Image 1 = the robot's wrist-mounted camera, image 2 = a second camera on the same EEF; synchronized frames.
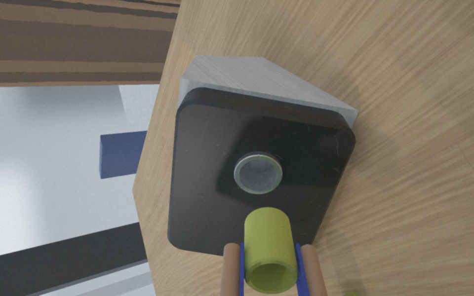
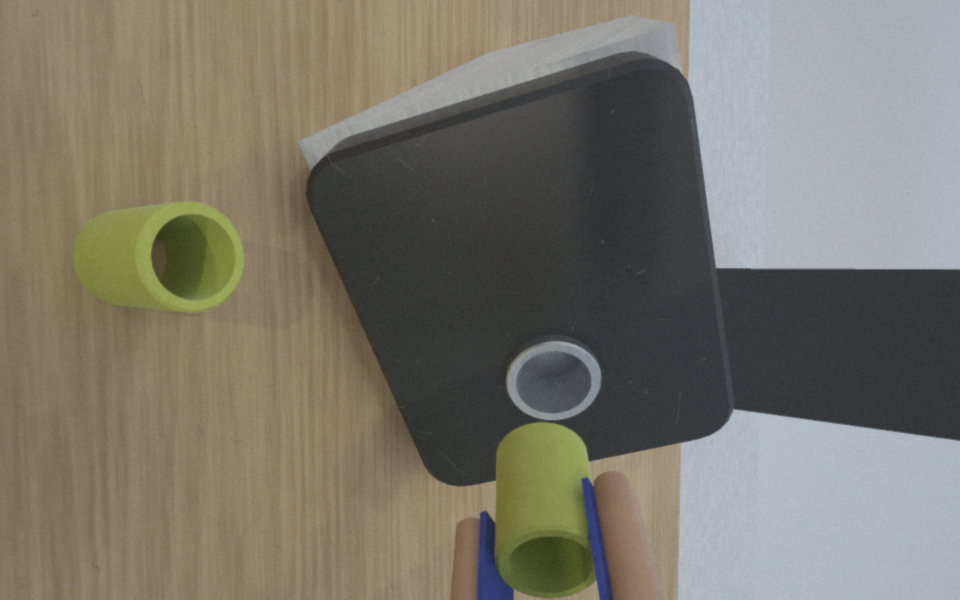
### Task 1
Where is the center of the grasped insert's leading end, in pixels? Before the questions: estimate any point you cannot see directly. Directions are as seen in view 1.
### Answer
(267, 224)

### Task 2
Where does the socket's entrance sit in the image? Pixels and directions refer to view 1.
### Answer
(258, 175)

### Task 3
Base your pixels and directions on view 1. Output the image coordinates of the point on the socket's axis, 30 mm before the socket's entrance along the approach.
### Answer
(259, 221)

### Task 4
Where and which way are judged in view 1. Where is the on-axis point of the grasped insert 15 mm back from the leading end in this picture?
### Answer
(269, 254)

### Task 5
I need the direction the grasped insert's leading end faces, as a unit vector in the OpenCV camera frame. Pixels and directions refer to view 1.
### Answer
[0.03, -0.48, 0.87]

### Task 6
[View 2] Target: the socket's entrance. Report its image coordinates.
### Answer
(553, 383)

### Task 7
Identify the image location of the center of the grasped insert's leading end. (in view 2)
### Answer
(541, 457)

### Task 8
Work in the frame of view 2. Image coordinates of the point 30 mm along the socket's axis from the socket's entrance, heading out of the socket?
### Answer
(565, 472)

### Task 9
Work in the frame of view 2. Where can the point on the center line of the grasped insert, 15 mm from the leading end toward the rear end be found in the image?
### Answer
(546, 518)

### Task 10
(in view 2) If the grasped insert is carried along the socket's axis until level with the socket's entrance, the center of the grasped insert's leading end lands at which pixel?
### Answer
(534, 376)

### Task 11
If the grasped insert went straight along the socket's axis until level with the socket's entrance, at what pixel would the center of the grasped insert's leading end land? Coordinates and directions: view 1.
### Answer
(264, 182)

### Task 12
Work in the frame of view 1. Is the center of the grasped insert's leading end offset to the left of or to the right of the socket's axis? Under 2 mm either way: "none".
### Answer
Right

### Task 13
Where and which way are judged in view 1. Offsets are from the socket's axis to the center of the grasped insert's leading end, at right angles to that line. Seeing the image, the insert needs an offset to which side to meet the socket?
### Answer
The left

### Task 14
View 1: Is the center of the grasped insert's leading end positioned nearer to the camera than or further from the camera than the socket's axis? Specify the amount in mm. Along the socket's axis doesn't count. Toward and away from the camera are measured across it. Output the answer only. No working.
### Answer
4 mm further

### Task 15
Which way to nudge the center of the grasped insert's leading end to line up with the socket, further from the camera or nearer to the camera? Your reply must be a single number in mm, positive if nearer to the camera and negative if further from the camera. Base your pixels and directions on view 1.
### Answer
4

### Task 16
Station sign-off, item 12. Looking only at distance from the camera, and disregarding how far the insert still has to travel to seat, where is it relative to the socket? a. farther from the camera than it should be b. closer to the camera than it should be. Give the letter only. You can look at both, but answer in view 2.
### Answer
b
